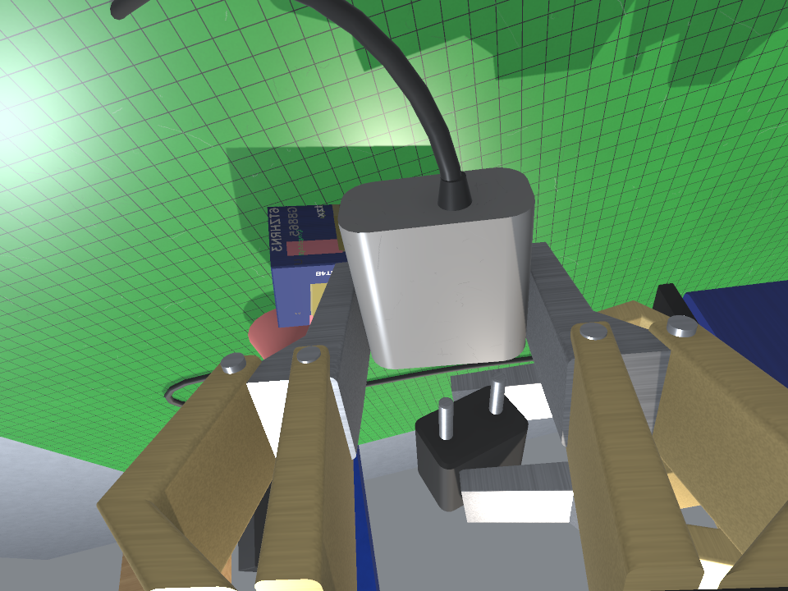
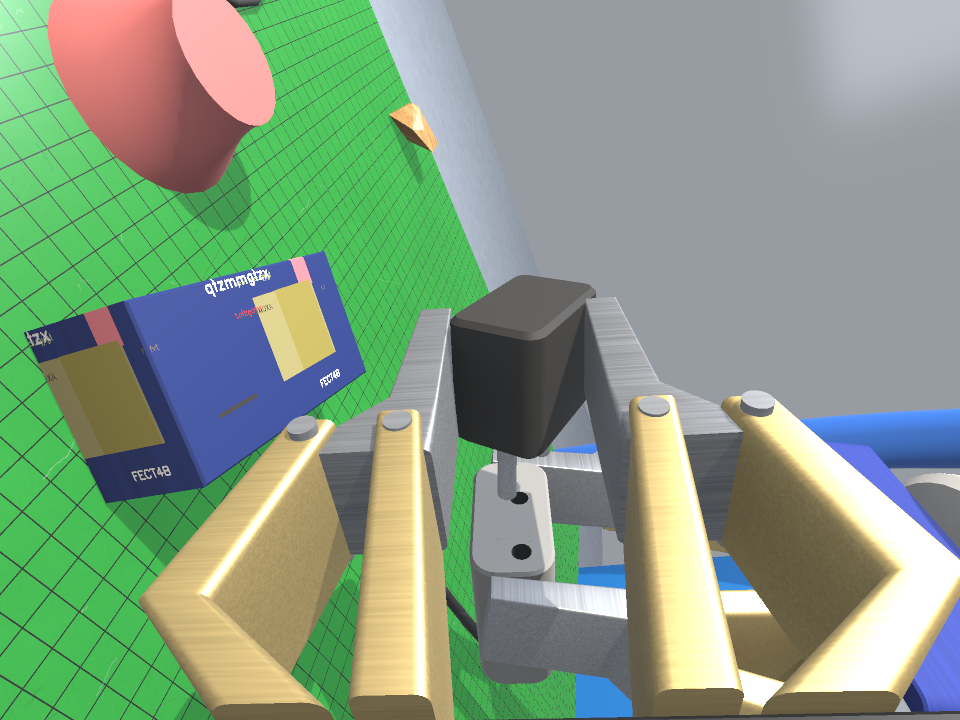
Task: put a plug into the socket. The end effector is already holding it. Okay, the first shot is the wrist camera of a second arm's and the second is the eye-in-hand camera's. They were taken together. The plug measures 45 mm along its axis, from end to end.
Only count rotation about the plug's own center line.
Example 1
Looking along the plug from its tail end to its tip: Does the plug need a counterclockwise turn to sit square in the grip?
yes

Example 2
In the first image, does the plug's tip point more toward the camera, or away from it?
toward

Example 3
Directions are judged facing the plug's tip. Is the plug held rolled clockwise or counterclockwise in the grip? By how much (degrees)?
counterclockwise, 28°

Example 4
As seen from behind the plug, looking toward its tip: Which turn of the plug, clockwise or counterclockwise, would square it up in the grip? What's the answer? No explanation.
counterclockwise

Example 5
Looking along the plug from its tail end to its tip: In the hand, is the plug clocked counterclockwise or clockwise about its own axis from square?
clockwise
